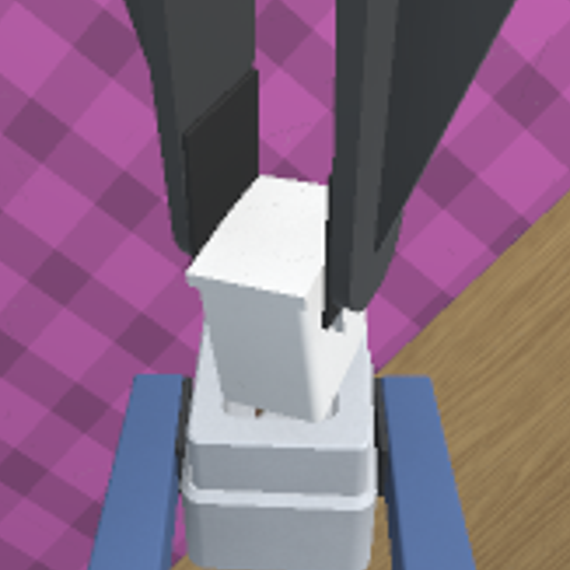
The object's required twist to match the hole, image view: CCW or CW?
CCW

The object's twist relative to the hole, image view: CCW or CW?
CW

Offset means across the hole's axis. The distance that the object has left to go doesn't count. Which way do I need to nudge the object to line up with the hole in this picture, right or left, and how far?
Left, 1.9 mm

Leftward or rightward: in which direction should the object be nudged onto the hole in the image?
Leftward

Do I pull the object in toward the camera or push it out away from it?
Push it out away from the camera, 2.5 mm.

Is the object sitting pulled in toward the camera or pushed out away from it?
Pulled in toward the camera, 2.5 mm.

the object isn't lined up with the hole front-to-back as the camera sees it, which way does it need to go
back, away from the camera

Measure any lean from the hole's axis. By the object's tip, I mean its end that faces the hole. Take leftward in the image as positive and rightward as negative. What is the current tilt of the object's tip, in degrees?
-6°

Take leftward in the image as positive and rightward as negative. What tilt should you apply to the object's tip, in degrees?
6°

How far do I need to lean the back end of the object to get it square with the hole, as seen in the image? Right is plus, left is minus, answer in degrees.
6°

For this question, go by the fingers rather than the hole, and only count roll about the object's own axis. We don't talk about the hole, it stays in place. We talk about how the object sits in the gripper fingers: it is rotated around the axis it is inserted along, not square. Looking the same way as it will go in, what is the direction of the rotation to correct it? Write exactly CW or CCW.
CW

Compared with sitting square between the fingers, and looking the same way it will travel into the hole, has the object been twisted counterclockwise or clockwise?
counterclockwise

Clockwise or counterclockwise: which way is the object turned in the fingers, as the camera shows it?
counterclockwise
